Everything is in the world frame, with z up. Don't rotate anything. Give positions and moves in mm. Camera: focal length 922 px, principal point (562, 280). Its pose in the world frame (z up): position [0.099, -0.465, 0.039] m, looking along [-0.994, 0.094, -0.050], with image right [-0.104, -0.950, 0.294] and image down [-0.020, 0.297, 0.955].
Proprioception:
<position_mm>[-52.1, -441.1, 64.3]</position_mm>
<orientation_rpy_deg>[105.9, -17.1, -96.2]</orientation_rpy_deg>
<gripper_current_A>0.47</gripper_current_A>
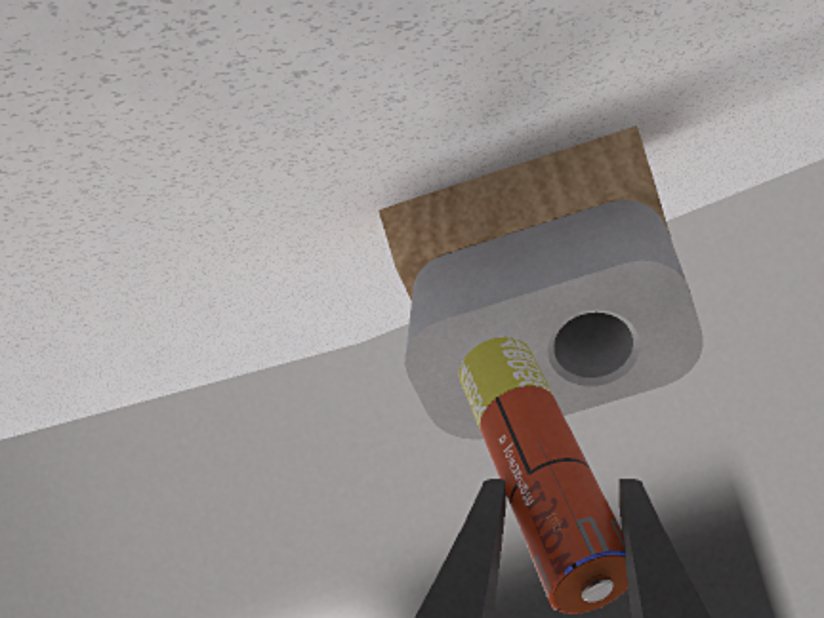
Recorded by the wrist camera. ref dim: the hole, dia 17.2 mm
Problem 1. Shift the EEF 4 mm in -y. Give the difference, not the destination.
[0.0, -4.0, 0.0]
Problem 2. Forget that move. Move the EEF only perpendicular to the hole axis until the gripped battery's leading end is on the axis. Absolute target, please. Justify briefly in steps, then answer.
Now at [-52.1, -441.1, 64.3]
Move by [-9.8, -16.5, 14.5]
x: -52.1 - 9.8 = -61.9
y: -441.1 - 16.5 = -457.6
z: 64.3 + 14.5 = 78.8
So: [-61.9, -457.6, 78.8]
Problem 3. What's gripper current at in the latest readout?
0.47 A
